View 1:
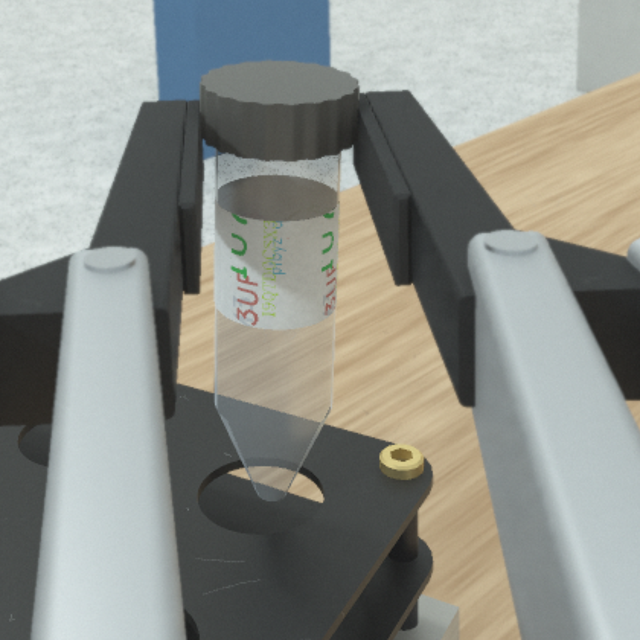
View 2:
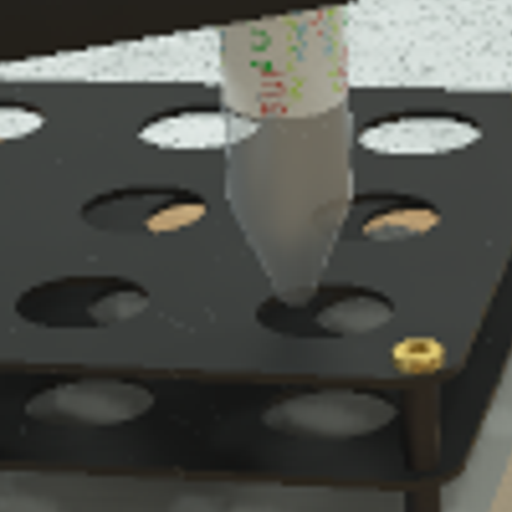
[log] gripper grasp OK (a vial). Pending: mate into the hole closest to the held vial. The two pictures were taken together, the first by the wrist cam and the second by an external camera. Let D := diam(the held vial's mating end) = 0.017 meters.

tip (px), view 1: [271, 492]
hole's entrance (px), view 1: [260, 494]
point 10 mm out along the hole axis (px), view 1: [258, 434]
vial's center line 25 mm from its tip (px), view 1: [274, 338]
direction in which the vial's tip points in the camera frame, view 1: [0.00, 0.97, 0.26]
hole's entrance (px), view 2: [324, 310]
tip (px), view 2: [296, 298]
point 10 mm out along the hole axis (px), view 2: [321, 244]
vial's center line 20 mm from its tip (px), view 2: [289, 166]
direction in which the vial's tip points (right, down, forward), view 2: [0.09, 0.87, 0.48]
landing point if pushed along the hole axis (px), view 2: [297, 320]
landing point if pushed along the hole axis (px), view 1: [272, 512]
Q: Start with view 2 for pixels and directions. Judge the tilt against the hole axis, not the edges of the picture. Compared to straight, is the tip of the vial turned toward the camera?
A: No
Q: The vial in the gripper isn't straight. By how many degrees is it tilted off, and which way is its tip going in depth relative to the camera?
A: 3°, tip away from the camera
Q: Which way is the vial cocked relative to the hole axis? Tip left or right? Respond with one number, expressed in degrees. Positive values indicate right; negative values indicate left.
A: 0
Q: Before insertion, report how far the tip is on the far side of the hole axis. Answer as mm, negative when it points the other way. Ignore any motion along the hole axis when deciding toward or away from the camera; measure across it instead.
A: -3
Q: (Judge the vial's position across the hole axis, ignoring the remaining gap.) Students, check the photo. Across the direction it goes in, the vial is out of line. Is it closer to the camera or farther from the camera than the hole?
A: Closer
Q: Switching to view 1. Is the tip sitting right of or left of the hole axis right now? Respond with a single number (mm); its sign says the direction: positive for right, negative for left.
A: 2
